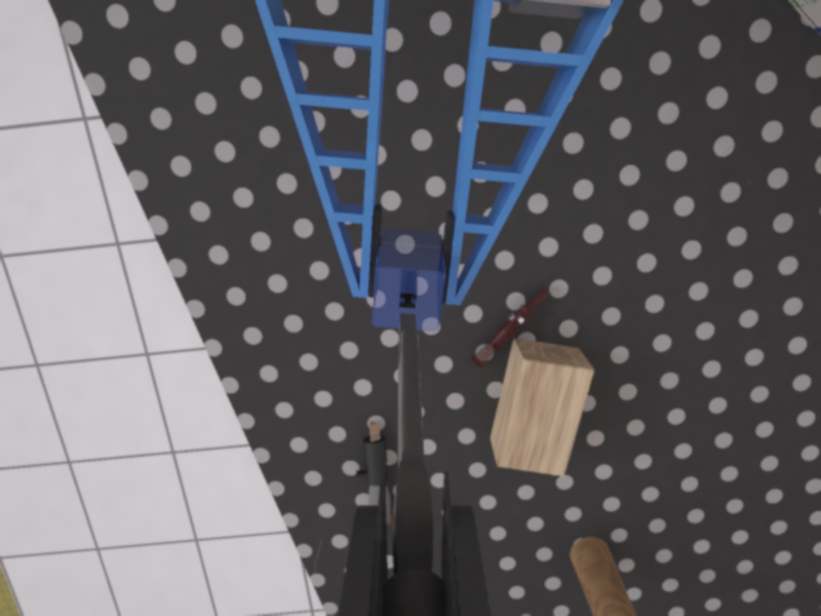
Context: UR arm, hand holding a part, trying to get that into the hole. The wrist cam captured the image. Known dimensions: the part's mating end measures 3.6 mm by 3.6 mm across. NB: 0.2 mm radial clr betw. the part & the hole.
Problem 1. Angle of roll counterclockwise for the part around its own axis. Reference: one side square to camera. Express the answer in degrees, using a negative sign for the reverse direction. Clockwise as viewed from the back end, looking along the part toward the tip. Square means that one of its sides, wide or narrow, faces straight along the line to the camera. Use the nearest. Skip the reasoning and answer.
-6
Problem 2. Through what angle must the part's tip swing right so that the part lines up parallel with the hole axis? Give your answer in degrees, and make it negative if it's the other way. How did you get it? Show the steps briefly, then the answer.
Tip at (407, 319)
50 mm back along its center line: (411, 486)
If it were straight, that would be at (400, 486)
The difference has a component of 10.3 px right
At about 6.37 px/mm, that's 10.3 / 6.37 = 1.6 mm
Its back end leans asin(1.6 / 50) = 2° that way, so its tip points left
Final answer: 2
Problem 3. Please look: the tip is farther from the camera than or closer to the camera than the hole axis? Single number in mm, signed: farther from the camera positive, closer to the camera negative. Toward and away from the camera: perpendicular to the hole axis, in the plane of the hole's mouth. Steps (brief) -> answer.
Tip at (407, 319), hole at (407, 300)
Gap along the axis ≈ 4.2 mm
Pushed straight in, it lands at (407, 310)
Its miss has a component of 9.8 px farther from the camera
Scale that way ≈ 3.65 px/mm
Offset = 9.8 / 3.65 = 2.7 mm
Final answer: 2.7
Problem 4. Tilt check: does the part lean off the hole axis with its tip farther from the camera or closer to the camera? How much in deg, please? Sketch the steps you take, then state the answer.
If it were straight, the part would be seen about 32° from end-on
It's seen about 32° from end-on
Its back end leans 32 - 32 = 0°
Final answer: 0°
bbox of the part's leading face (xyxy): [398, 312, 415, 326]
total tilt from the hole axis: 2°
